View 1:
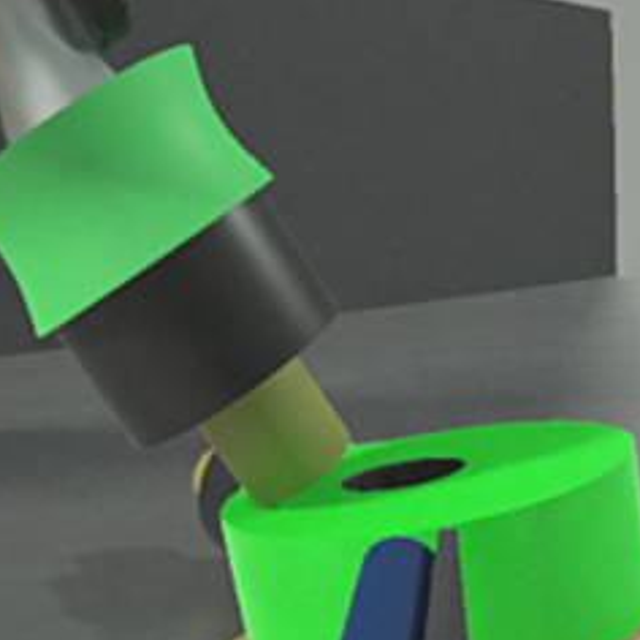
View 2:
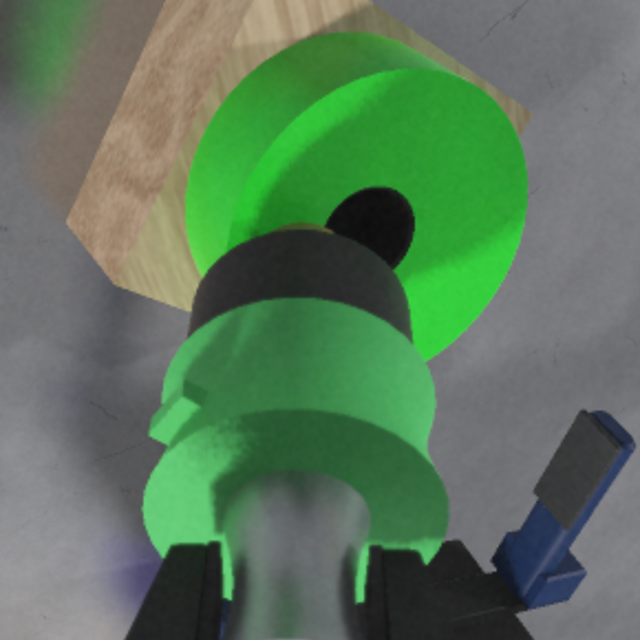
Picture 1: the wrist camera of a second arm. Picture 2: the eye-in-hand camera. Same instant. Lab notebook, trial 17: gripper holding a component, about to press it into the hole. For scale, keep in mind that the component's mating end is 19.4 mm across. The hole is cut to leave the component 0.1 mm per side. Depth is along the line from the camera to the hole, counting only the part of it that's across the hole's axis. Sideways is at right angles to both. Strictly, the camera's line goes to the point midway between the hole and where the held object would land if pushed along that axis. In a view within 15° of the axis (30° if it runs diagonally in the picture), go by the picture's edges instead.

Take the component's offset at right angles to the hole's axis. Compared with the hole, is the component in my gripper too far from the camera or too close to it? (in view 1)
It's too close to the camera.

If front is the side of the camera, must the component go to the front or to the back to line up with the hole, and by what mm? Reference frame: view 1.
To the back, 1 mm.

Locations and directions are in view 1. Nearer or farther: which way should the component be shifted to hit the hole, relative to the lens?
Farther

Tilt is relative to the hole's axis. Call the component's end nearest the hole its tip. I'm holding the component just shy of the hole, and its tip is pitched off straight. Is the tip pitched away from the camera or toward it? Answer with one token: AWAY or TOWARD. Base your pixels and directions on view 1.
AWAY

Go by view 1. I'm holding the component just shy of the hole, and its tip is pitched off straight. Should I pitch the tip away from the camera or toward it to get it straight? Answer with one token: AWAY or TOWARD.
TOWARD

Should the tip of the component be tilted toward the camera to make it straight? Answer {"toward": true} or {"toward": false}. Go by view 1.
{"toward": true}

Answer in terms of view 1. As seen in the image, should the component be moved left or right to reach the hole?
Right

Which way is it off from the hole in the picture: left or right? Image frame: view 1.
Left

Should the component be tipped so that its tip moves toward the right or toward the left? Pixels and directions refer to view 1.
Its tip should move toward the left.

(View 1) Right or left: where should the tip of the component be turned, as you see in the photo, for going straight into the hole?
left
